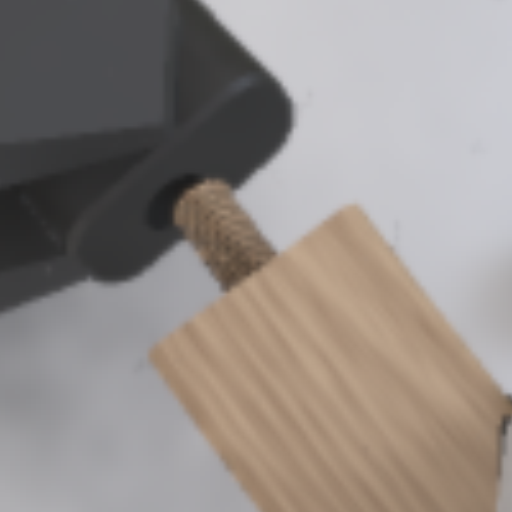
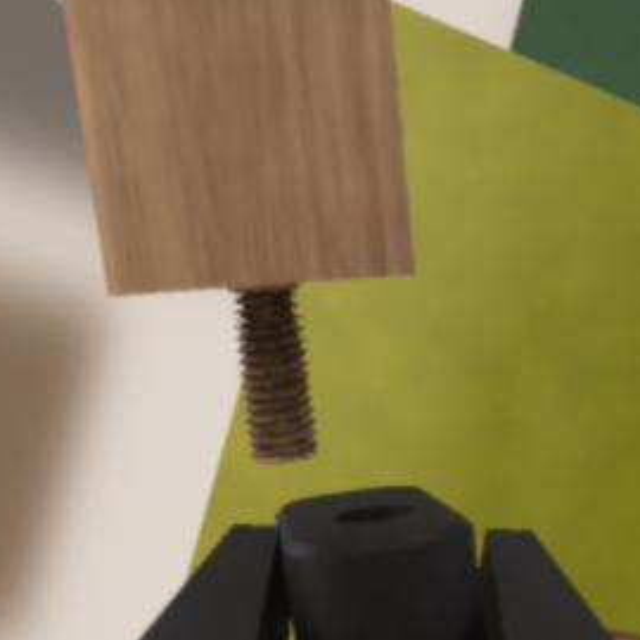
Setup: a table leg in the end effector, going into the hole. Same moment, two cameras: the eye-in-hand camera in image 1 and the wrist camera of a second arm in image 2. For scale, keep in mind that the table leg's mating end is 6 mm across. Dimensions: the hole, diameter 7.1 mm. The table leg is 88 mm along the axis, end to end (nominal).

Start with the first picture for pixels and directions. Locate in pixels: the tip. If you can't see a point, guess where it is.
(199, 202)

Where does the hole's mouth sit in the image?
(174, 202)

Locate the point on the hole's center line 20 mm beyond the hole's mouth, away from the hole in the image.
(302, 343)

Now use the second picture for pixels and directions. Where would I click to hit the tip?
(284, 456)

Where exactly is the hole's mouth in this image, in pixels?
(373, 513)

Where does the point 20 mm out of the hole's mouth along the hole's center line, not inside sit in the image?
(343, 274)

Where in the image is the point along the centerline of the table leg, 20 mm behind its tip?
(254, 206)

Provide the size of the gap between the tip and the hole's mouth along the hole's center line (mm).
5.8

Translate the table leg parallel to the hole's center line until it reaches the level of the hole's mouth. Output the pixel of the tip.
(294, 521)

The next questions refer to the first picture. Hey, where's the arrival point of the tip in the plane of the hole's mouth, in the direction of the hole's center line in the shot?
(163, 162)

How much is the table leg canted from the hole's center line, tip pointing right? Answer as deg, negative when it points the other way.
+6

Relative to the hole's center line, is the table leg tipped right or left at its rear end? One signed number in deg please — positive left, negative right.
+6

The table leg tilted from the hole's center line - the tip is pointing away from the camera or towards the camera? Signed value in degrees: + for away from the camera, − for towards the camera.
-1

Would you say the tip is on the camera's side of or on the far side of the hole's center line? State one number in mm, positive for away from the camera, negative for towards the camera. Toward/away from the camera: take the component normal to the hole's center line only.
-6.8

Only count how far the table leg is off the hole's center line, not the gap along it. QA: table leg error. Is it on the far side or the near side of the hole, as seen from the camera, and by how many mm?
Near side, 6.8 mm
